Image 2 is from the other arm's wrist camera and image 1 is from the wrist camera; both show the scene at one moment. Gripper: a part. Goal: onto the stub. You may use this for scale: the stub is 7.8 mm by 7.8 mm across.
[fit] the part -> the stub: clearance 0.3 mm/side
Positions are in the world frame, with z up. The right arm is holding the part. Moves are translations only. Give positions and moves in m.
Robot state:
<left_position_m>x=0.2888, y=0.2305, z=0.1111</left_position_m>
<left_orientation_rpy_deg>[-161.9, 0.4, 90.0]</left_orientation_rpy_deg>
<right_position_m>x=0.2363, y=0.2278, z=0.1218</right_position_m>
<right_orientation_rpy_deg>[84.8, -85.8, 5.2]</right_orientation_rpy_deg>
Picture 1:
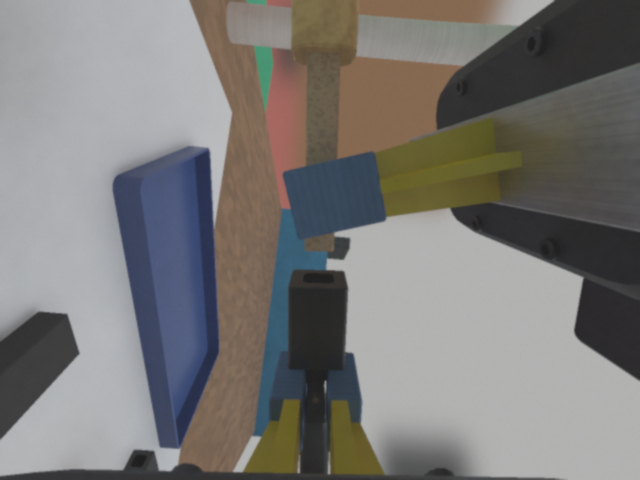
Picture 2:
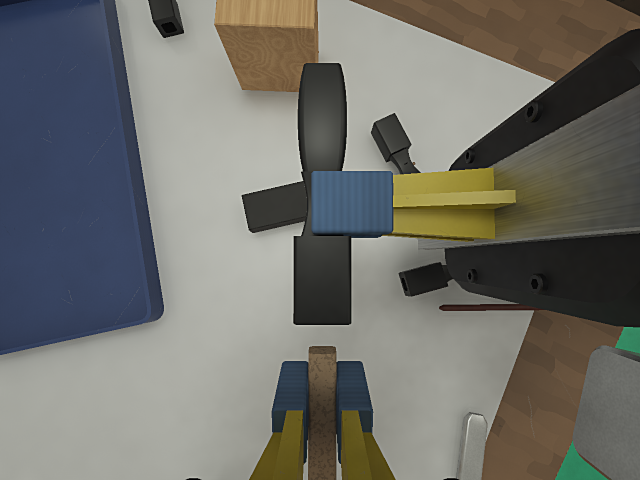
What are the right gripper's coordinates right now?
x=0.2363, y=0.2278, z=0.1218
